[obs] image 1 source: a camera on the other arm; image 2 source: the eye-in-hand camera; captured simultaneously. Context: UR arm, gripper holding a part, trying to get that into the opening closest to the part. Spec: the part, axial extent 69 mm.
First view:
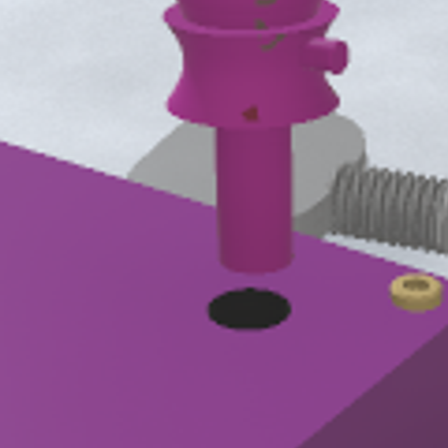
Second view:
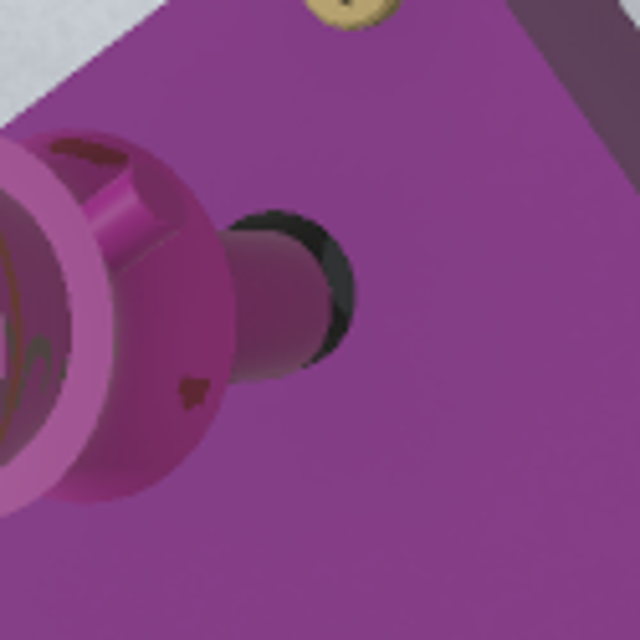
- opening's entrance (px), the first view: (249, 309)
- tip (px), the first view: (256, 260)
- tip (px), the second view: (265, 304)
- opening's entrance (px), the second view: (276, 291)
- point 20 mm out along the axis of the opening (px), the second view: (106, 329)
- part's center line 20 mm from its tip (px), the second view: (36, 318)
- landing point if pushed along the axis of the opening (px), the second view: (320, 291)
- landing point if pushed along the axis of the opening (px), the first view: (258, 320)

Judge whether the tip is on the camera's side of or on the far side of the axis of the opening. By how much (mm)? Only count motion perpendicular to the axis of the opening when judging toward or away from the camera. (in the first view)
camera's side, 2 mm

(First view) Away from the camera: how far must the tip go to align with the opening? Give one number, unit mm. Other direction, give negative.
+2

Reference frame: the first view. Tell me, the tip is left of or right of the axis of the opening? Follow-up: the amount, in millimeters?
right, 1 mm

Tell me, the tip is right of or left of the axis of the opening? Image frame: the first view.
right

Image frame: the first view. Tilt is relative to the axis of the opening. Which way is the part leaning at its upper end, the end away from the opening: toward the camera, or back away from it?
Back away from it
